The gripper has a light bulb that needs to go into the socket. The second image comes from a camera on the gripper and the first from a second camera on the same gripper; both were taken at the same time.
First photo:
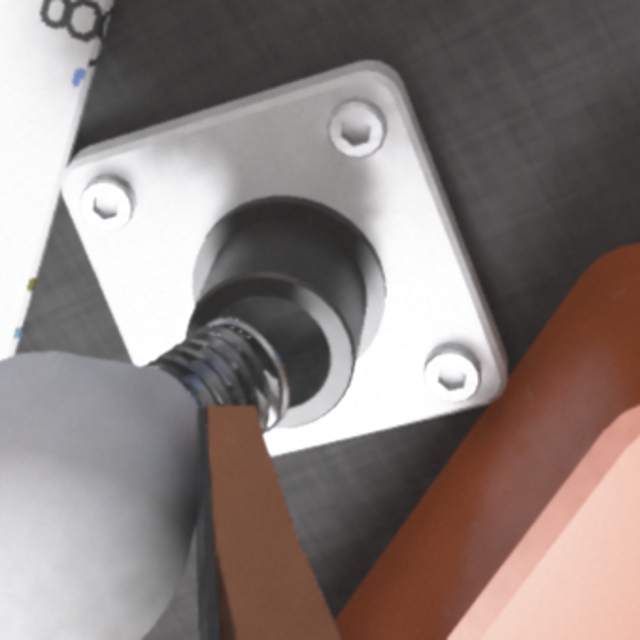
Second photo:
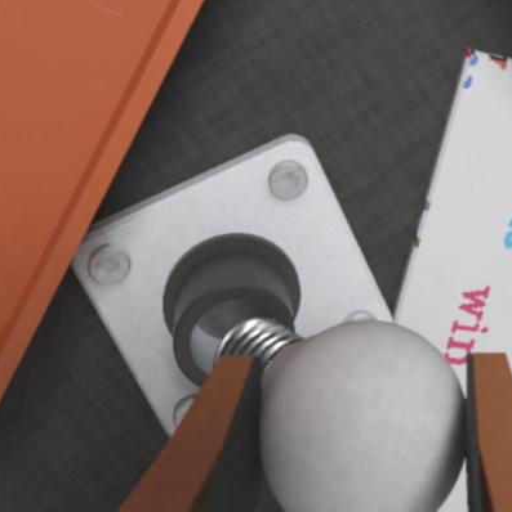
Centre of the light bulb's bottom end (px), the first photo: (246, 371)
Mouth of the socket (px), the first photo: (268, 353)
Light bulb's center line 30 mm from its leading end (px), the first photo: (18, 527)
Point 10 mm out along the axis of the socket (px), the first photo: (252, 407)
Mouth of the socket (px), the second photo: (235, 340)
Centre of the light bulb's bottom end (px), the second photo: (247, 355)
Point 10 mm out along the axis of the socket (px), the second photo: (237, 376)
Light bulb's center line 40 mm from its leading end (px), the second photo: (434, 471)
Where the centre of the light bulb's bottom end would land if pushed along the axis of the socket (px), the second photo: (246, 340)
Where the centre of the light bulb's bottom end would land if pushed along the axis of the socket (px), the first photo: (253, 349)
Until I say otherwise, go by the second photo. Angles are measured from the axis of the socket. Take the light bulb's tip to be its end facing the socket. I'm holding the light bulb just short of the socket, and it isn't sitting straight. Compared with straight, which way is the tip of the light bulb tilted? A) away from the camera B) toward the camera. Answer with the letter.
A
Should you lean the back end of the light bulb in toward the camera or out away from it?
away
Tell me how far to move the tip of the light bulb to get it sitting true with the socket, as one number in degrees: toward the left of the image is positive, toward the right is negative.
-30°
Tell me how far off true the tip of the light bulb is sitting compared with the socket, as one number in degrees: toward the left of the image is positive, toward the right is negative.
30°
